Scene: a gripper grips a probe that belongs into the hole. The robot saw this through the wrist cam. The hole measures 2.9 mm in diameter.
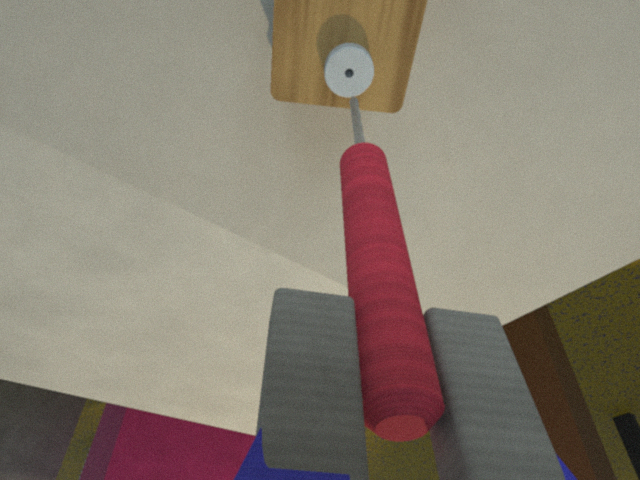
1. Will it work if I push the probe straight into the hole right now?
Yes. It's lined up and straight, so push it straight in.

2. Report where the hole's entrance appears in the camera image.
(349, 73)

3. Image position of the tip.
(353, 96)

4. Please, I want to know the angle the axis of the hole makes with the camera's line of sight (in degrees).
18.0 degrees

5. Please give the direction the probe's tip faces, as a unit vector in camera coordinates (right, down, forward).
[0.00, -0.64, 0.77]

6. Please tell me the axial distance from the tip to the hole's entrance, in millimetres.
20 mm

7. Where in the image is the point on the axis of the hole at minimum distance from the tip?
(353, 96)

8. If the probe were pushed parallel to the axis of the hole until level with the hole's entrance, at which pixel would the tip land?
(349, 72)
